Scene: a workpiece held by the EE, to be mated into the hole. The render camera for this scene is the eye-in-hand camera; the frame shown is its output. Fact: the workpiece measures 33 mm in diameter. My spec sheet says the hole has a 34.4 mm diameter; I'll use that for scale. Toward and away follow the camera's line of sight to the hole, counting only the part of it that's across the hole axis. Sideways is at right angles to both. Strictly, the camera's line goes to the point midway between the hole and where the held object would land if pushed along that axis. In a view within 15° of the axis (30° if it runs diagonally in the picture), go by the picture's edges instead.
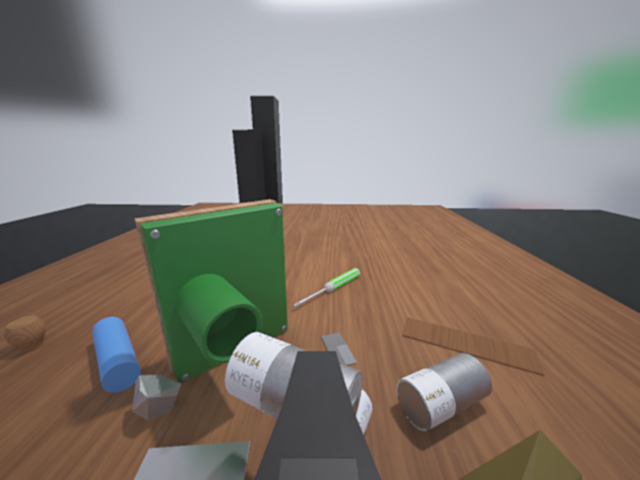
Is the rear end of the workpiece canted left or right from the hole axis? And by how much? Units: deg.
20° right
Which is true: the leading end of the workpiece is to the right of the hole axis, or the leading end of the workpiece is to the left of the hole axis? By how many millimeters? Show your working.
Tip at [247, 362], hole at [234, 333]
Gap along the axis ≈ 30.8 mm
Pushed straight in, it lands at [224, 334]
Its miss has a component of 8.0 px left
Scale that way ≈ 1.72 px/mm
Offset = 8.0 / 1.72 = 4.7 mm
Answer: 4.7 mm left
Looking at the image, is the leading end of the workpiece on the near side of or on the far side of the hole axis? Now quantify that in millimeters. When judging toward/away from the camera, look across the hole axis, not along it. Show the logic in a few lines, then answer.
Tip at [247, 362], hole at [234, 333]
Gap along the axis ≈ 30.8 mm
Pushed straight in, it lands at [224, 334]
Its miss has a component of 6.0 px to the near side
Scale that way ≈ 1.18 px/mm
Offset = 6.0 / 1.18 = 5.1 mm
Answer: 5.1 mm to the near side
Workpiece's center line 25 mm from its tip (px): [285, 379]
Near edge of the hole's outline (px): [221, 317]
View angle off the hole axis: 41°
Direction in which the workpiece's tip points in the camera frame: [-0.89, -0.15, 0.44]
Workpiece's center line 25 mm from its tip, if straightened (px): [271, 392]
